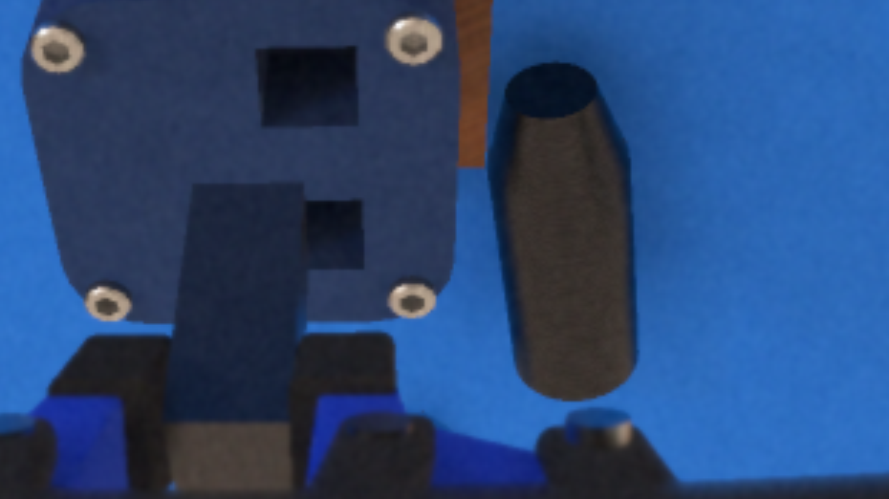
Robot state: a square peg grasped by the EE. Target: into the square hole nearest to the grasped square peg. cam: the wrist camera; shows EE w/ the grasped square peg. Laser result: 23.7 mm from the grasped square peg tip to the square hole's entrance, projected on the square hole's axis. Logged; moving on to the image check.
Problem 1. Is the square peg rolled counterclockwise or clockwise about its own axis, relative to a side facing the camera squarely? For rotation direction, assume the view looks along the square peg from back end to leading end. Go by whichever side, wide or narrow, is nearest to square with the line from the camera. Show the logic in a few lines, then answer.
Across its leading end, its midline runs from (198, 225) to (306, 223)
Square to the camera, that would run from (198, 219) to (306, 229)
So it's rolled about 8° counterclockwise
Final answer: counterclockwise
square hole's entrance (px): (307, 87)
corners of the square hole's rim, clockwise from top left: (255, 48), (356, 46), (358, 126), (261, 127)
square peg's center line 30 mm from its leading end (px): (233, 453)
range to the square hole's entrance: 16.1 cm
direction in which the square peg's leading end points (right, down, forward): [-0.02, -0.70, 0.72]
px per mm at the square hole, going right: 8.6
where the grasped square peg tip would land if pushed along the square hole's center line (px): (264, 87)
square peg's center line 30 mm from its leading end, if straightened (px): (233, 453)
